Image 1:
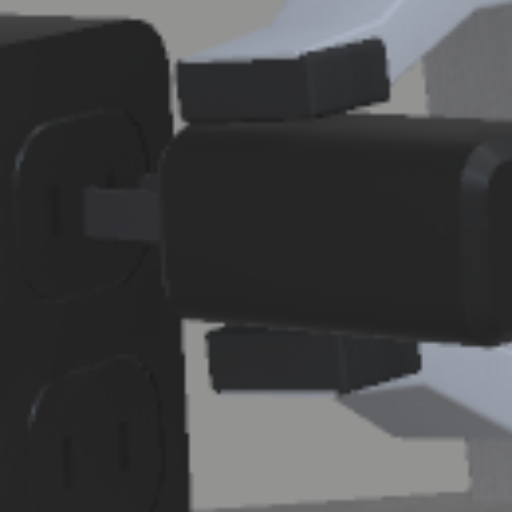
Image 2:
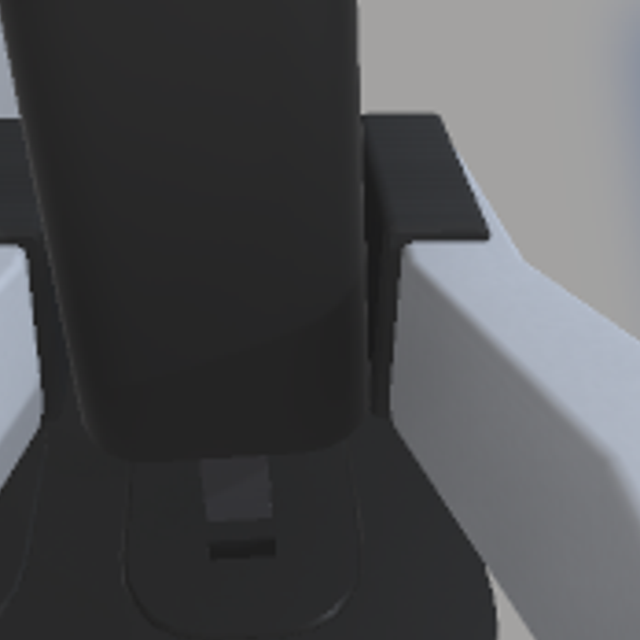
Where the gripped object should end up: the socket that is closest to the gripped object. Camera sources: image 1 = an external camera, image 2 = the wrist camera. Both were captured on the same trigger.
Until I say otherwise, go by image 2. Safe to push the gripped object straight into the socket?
Yes. It's lined up and straight, so push it straight in.
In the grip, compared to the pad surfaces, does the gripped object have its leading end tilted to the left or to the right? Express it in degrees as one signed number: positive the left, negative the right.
-5
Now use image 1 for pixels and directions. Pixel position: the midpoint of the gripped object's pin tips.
x=114, y=205
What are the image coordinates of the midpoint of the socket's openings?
x=83, y=204
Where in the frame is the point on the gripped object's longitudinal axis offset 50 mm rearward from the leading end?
x=449, y=229
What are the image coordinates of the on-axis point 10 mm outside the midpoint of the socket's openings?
x=146, y=208
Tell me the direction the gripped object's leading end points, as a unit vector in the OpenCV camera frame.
[-0.67, -0.02, 0.74]
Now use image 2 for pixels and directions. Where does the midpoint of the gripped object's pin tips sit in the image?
x=237, y=460
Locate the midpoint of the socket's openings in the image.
x=239, y=492
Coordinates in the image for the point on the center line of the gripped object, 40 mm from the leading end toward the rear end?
x=200, y=131
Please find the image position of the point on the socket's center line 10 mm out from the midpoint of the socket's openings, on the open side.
x=232, y=424
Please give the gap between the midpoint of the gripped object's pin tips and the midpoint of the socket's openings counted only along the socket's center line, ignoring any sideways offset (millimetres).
5 mm
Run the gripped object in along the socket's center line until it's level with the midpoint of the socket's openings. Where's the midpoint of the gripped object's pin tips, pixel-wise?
x=241, y=492
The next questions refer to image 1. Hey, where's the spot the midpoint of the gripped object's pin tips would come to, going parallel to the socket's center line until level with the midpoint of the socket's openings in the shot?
x=83, y=202
